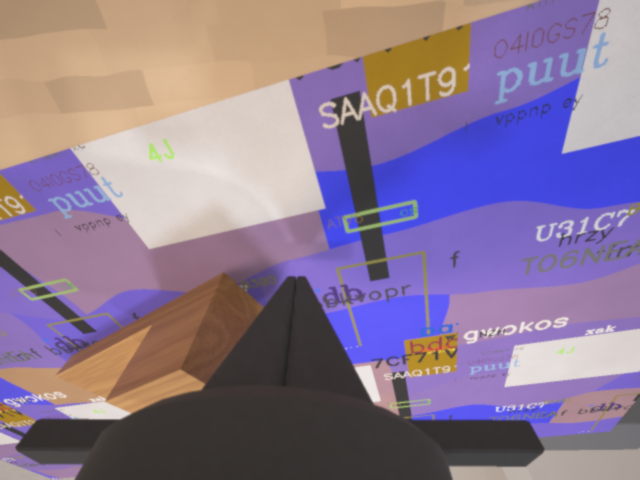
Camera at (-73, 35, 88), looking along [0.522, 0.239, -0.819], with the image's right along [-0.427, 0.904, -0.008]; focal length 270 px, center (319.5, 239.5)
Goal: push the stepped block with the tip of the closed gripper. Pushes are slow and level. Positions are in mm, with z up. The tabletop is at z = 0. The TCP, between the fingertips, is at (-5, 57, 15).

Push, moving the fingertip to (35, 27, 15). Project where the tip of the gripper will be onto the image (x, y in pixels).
(195, 323)

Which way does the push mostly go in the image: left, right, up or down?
left

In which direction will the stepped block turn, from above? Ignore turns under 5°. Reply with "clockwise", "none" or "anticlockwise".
anticlockwise
